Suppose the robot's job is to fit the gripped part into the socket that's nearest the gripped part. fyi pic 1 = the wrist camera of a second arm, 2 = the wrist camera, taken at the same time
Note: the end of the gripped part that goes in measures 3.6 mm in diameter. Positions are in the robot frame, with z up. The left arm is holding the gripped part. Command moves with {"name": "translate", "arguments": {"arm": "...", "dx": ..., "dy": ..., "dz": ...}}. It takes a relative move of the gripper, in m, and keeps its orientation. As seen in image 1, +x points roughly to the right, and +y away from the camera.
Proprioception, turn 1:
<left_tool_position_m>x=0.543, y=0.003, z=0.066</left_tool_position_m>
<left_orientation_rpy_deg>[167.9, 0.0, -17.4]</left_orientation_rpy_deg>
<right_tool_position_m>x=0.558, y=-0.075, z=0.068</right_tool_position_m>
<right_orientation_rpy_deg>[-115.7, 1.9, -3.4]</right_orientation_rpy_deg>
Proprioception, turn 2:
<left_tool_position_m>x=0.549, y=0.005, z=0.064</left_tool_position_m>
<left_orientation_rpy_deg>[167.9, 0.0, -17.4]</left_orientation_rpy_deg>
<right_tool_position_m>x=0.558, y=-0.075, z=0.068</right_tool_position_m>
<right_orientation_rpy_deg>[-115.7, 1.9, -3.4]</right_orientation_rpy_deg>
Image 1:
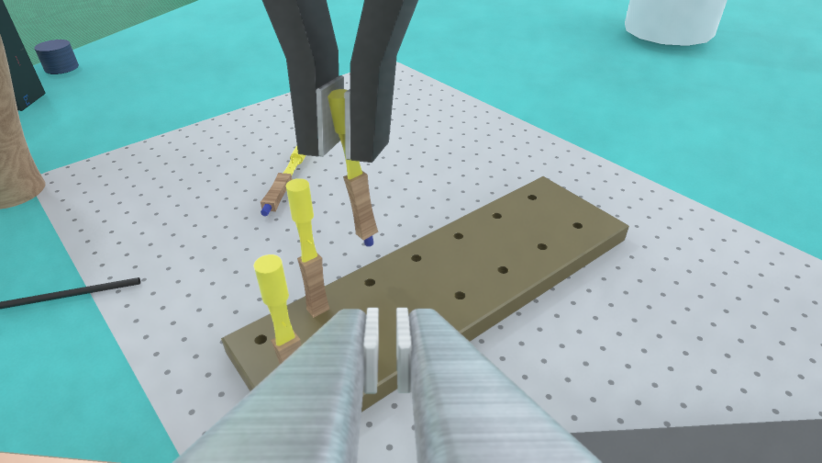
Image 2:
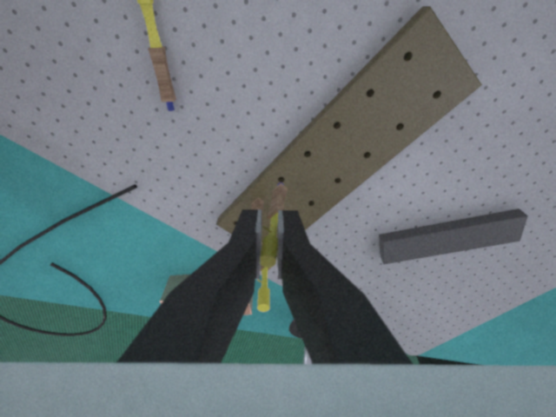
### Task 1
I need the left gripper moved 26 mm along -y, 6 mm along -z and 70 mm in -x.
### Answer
{"name": "translate", "arguments": {"arm": "left", "dx": -0.070, "dy": -0.026, "dz": -0.006}}
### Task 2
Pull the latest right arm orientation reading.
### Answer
[-115.7, 1.9, -3.4]
